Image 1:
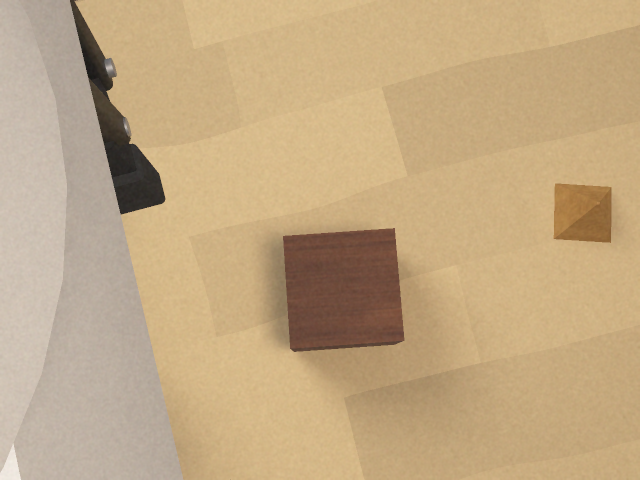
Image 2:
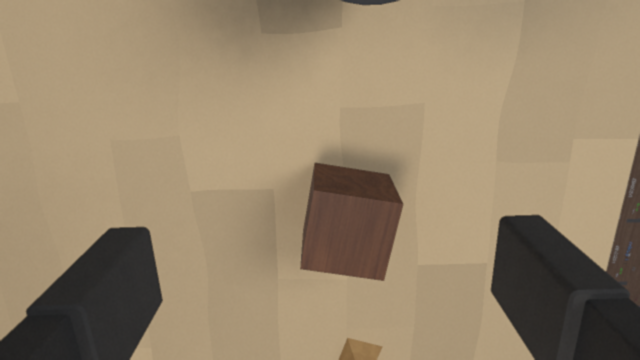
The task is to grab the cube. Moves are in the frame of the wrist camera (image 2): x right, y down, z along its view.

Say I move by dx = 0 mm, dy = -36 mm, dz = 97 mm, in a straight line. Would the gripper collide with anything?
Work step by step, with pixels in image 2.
Path of the gripper's tip: (325, 260) to (321, 144)
Height above the table: 174 mm to 70 mm
Nothing is in the way.
Answer: No
